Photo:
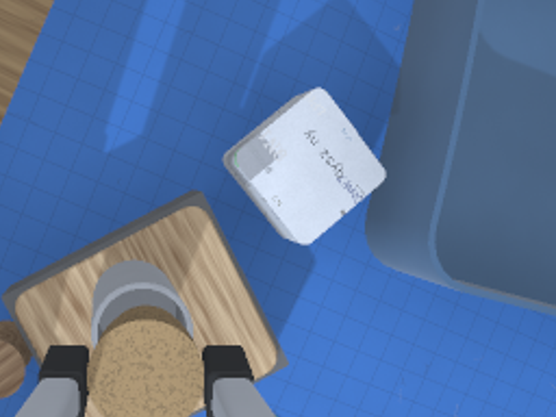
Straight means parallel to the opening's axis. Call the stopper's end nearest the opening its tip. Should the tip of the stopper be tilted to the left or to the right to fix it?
The tip should be tilted to the left.
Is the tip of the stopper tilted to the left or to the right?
The tip is tilted to the right.
